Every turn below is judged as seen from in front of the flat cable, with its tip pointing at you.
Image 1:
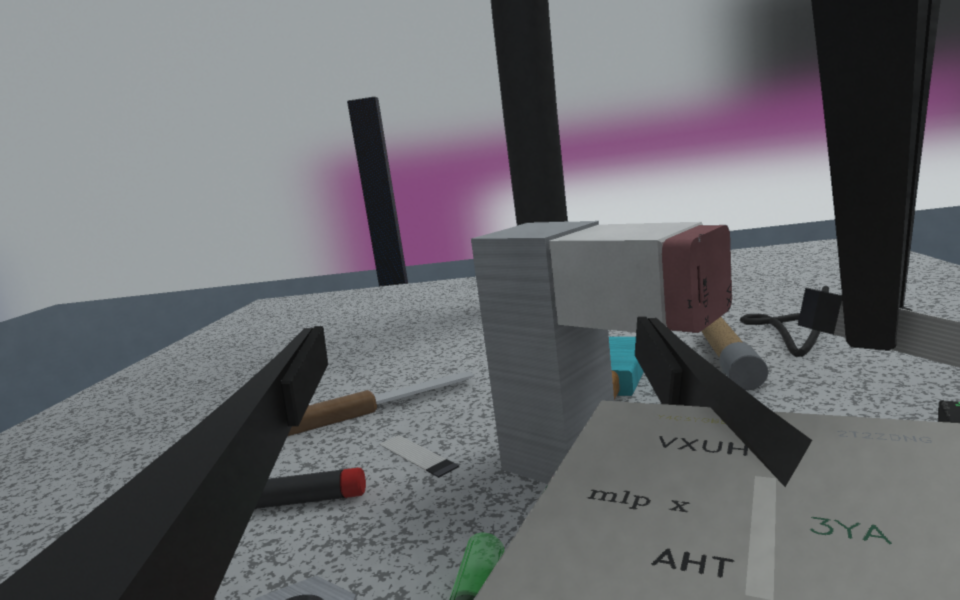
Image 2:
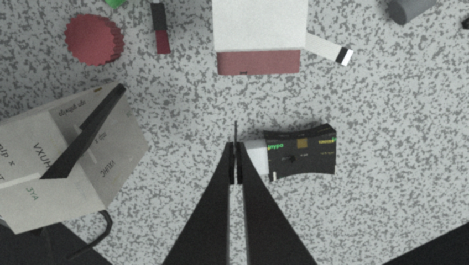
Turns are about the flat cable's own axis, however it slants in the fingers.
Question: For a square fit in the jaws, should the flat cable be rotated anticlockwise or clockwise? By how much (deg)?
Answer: 0°
